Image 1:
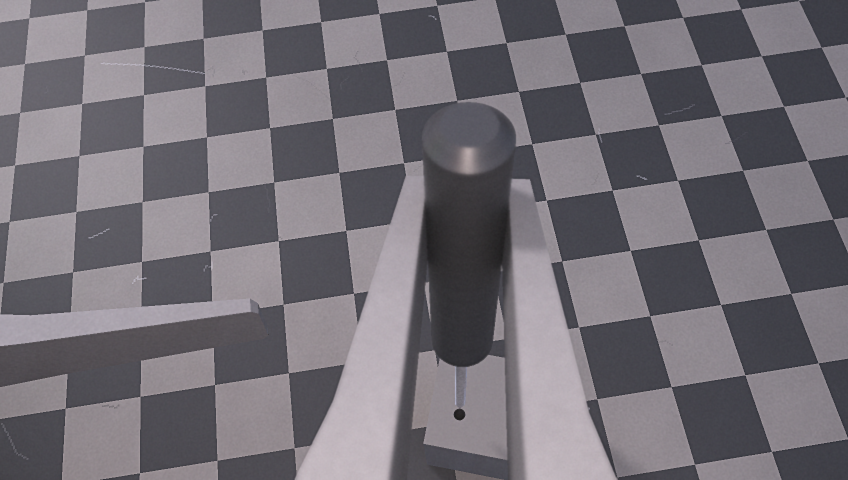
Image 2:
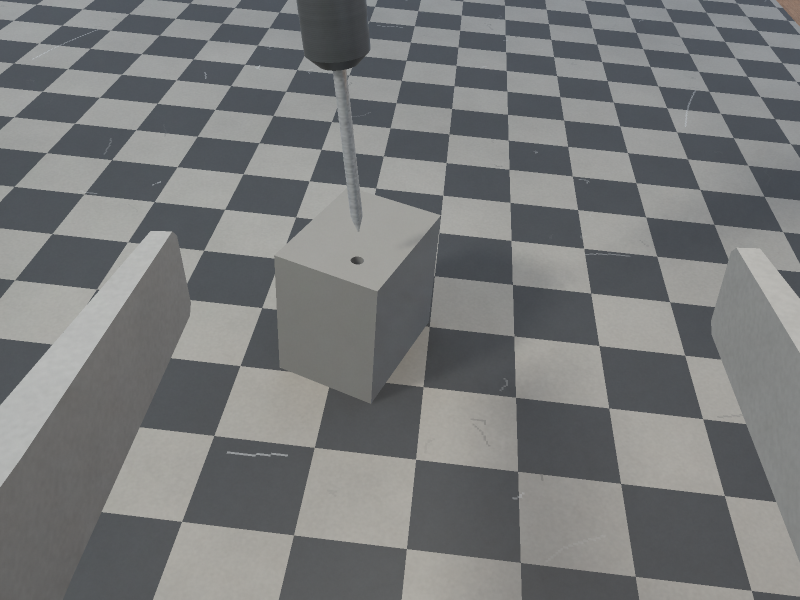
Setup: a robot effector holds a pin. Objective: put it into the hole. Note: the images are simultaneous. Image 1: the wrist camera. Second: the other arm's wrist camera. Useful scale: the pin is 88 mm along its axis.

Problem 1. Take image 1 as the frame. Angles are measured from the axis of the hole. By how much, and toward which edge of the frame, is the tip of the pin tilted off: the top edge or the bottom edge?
8° toward the bottom edge
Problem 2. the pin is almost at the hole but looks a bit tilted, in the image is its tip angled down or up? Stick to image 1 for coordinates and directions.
its tip is angled down.
